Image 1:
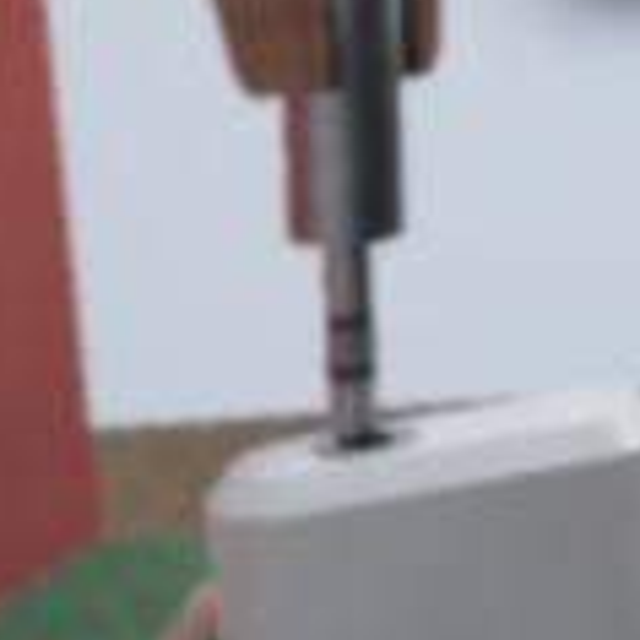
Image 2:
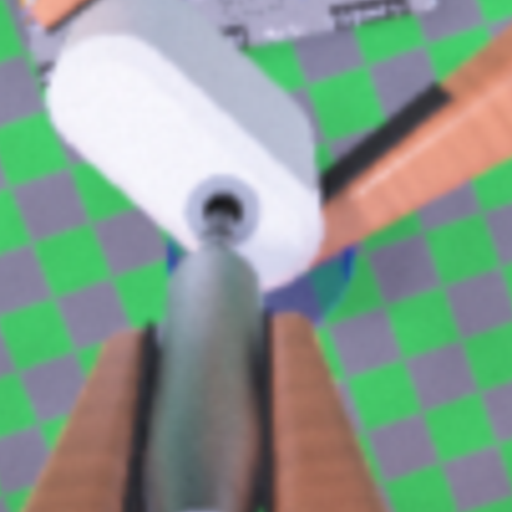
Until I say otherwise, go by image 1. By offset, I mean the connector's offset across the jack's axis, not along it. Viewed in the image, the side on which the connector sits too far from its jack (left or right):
Left
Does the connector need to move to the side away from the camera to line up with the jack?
No
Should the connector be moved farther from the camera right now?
No
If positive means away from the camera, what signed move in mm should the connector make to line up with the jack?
-1.4 mm
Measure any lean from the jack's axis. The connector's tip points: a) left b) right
a
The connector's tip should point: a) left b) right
b
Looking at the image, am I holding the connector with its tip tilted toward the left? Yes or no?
Yes
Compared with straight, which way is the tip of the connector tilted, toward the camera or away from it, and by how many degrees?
Away from the camera, 4°
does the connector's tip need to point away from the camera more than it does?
no
